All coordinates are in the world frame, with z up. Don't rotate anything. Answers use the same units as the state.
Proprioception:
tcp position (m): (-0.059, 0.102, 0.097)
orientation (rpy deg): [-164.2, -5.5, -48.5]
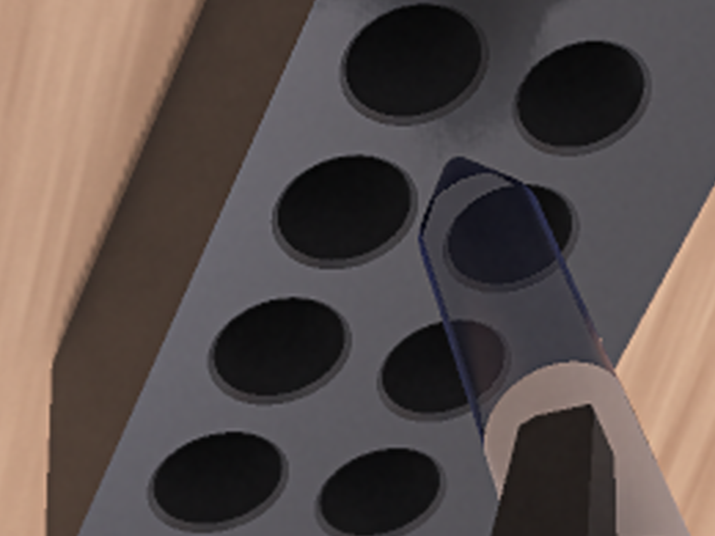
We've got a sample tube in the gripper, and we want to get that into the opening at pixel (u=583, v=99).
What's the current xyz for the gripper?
(-0.059, 0.102, 0.097)
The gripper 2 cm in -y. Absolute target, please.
(-0.059, 0.082, 0.097)
